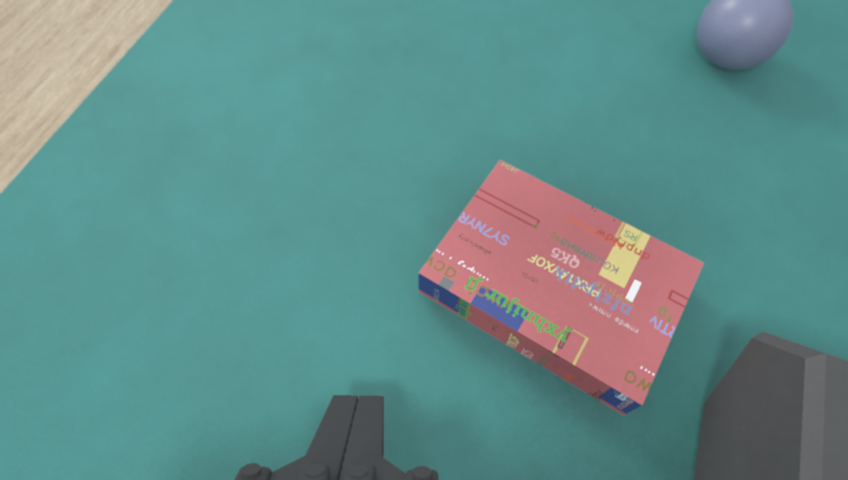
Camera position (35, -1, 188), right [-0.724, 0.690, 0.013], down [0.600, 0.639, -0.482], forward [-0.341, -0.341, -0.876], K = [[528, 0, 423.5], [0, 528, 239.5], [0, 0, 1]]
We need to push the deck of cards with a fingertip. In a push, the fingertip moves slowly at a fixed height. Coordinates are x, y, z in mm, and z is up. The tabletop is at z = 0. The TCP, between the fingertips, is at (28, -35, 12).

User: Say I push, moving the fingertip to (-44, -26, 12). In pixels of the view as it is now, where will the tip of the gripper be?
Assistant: (529, 298)

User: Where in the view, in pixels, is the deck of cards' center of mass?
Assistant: (557, 277)

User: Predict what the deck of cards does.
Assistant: It slides along with almost no turn.
